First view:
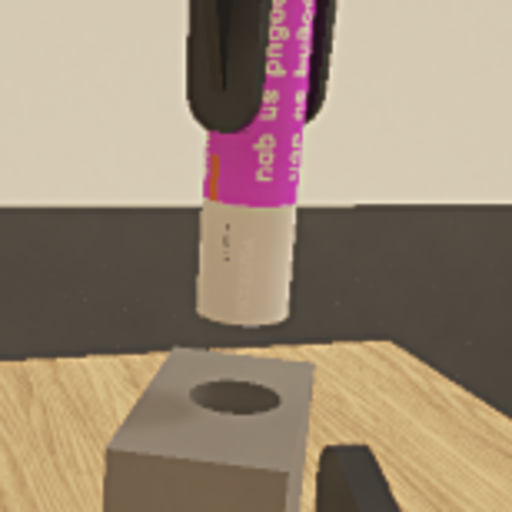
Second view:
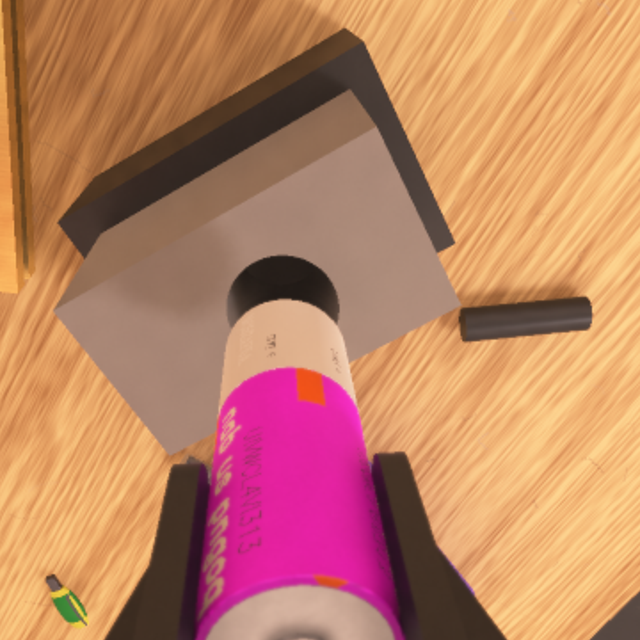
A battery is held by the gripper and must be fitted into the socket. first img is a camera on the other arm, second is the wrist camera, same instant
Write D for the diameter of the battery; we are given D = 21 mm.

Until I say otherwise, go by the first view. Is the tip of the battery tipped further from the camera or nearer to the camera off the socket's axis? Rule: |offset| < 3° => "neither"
neither
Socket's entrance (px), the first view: (235, 396)
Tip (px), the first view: (241, 313)
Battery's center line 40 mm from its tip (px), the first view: (254, 134)
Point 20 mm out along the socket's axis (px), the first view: (241, 316)
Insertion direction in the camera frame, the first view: [-0.06, 0.92, 0.39]
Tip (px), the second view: (286, 355)
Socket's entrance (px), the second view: (283, 310)
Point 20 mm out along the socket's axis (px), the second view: (285, 353)
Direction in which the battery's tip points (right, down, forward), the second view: [-0.10, -0.52, 0.85]
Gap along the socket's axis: 21 mm
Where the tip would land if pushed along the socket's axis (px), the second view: (283, 310)
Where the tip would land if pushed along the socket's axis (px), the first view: (235, 396)
